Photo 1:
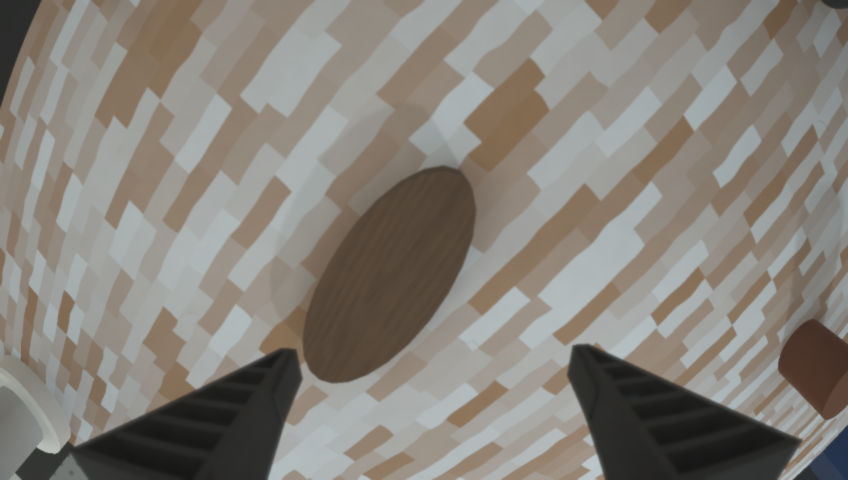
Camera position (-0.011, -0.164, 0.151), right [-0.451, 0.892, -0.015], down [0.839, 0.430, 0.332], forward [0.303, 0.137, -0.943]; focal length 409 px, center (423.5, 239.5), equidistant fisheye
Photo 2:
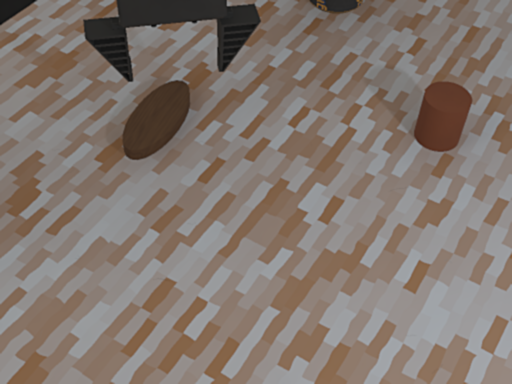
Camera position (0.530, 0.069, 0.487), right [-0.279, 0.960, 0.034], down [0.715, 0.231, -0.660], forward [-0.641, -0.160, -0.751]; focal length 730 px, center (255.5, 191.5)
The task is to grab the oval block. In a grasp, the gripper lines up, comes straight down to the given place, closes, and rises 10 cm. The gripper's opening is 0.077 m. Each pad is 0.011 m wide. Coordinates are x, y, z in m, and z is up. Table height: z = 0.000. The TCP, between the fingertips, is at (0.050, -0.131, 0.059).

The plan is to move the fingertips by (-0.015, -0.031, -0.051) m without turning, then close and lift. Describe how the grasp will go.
It's held firmly, and lifts cleanly.

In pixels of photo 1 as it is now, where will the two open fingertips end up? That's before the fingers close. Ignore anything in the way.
(276, 221) and (481, 216)

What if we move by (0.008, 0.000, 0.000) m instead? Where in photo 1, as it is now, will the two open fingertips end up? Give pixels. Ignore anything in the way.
(291, 380) and (553, 379)

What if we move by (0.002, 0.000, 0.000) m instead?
(298, 369) and (565, 366)

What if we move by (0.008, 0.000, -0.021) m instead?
(309, 343) and (538, 341)
